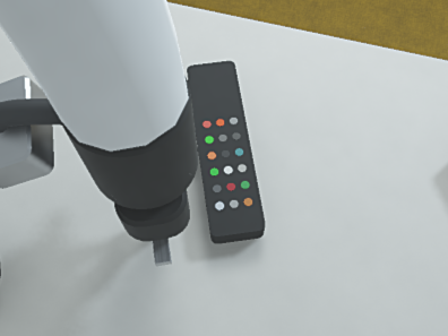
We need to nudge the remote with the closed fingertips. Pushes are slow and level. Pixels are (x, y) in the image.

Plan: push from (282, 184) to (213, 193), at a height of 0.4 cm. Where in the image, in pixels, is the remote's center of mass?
(223, 147)

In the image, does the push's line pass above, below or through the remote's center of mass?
Below it

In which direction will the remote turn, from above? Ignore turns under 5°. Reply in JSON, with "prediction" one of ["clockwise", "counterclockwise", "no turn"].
{"prediction": "clockwise"}
